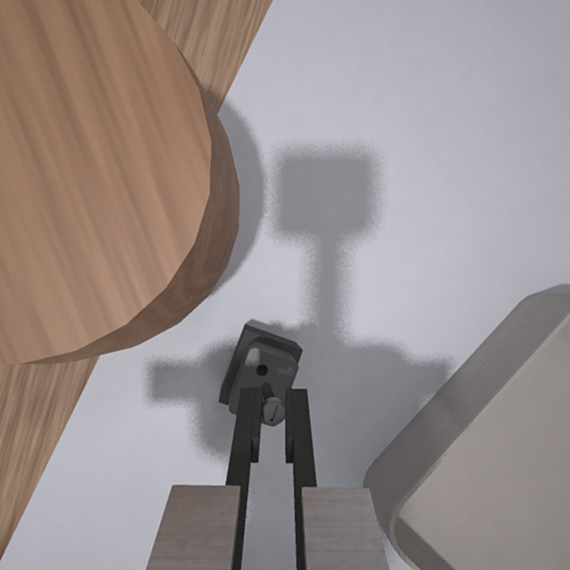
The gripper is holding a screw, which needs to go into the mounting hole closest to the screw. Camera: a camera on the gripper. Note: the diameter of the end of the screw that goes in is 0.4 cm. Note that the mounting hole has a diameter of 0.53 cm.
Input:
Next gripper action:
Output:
Shift the screw 0.6 mm up in the image. Then push it straight in.
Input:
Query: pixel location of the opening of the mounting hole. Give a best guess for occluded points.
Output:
(262, 370)
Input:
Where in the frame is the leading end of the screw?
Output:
(266, 386)
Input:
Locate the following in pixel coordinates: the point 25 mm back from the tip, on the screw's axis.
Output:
(272, 408)
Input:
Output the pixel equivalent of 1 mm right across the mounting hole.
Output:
2.2
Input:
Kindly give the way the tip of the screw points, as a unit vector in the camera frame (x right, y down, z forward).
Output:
[-0.13, -0.01, 0.99]
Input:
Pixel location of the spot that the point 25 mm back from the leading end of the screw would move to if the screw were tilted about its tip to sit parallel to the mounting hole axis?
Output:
(272, 408)
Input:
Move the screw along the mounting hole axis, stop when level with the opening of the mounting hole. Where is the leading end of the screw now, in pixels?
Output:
(262, 371)
